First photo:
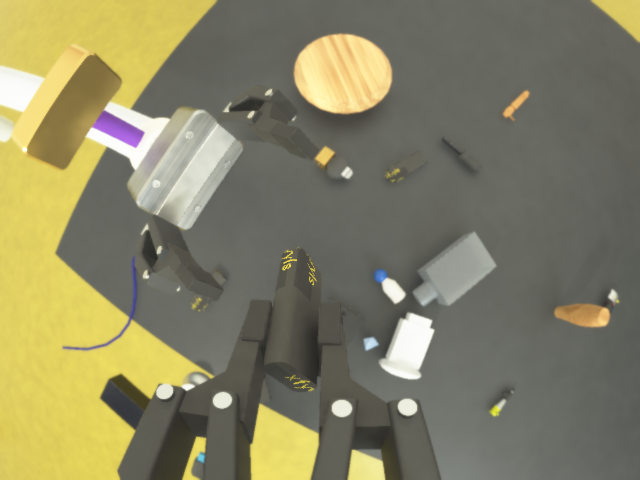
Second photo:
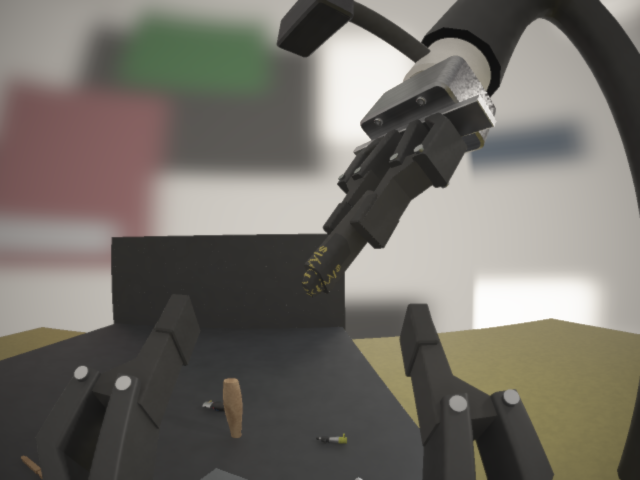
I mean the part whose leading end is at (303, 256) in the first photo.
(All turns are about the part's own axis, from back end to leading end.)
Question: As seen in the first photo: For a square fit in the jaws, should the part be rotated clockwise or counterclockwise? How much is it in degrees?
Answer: clockwise, 32°

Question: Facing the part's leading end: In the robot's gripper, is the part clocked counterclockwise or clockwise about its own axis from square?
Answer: clockwise

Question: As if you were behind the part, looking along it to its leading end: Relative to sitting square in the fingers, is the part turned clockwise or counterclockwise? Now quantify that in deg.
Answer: counterclockwise, 32°
